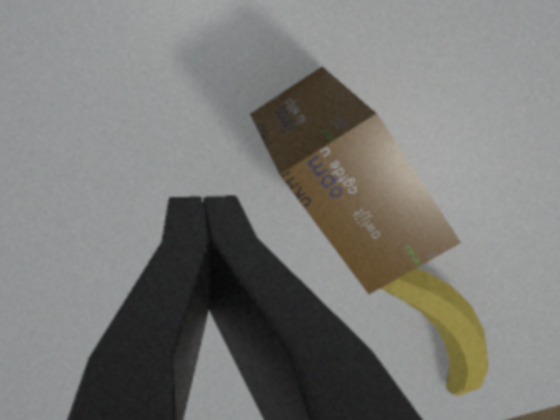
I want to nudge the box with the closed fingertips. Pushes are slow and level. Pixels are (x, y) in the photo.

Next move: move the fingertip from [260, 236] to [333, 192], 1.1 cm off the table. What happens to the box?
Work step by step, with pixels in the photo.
In the photo, it goes mostly right.
The center of mass is at [343, 171]. Projected to the push's height, it's at [327, 149].
The push's line passes below the center of mass.
Pushing right, below the center of mass, turns it counterclockwise.
Answer: It slides, and turns counterclockwise by about 35° (seen from above).
